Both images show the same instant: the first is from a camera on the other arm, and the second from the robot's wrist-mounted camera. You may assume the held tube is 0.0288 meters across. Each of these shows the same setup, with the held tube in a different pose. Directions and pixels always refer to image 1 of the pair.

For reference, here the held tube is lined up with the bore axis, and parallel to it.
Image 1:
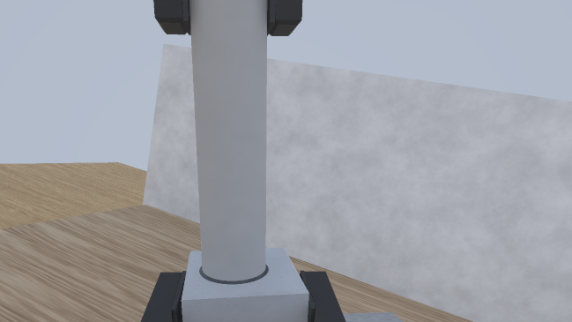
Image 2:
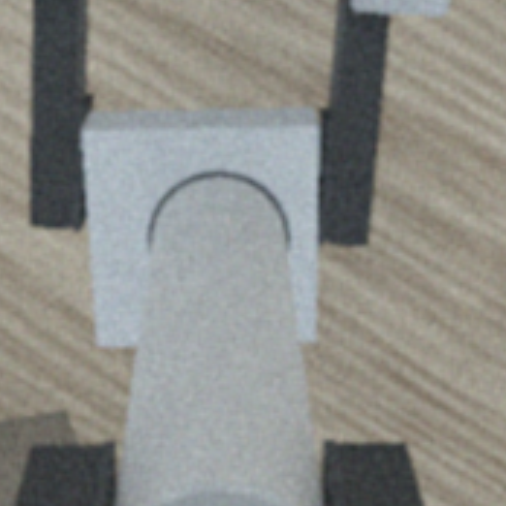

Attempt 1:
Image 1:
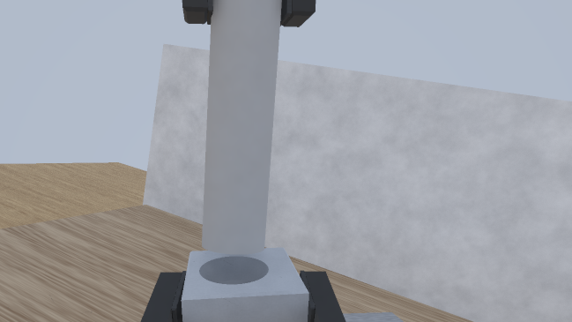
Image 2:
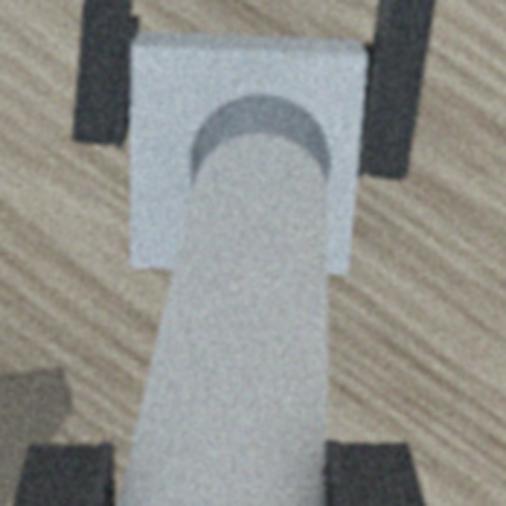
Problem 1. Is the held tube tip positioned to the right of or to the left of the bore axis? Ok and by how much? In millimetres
0.2 mm left

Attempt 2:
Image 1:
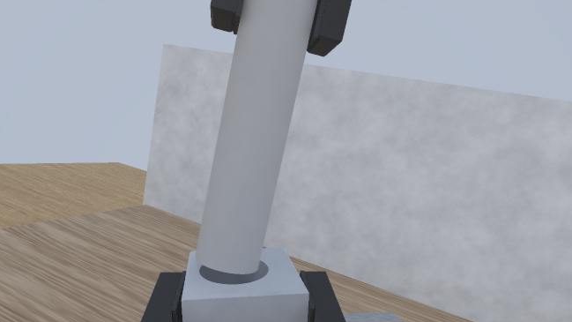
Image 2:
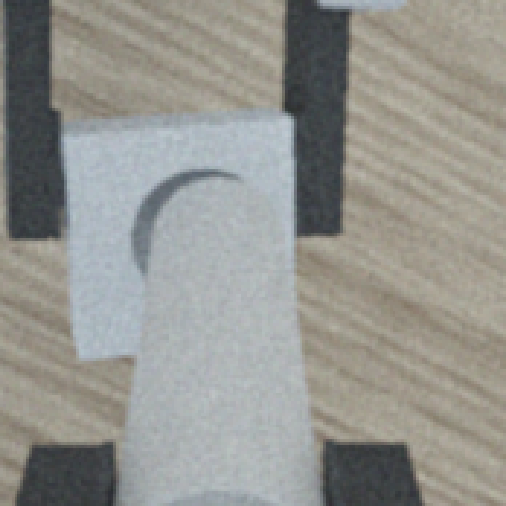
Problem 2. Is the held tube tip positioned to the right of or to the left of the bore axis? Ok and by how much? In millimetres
3.3 mm left

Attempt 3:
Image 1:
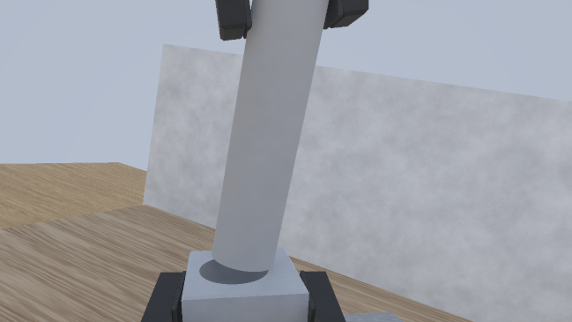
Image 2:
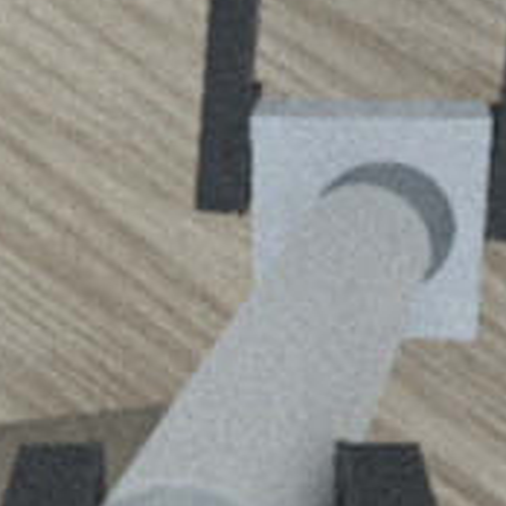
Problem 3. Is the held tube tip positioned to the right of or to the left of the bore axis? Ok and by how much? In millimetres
4.0 mm right

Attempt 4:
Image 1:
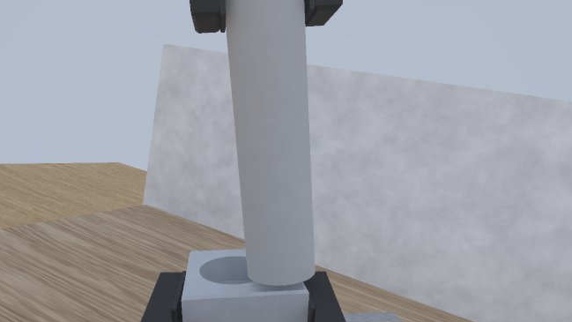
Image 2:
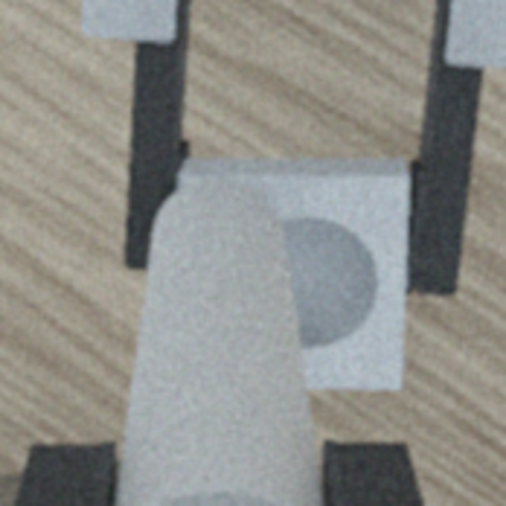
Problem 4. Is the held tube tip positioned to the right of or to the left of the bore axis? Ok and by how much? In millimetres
20.8 mm right
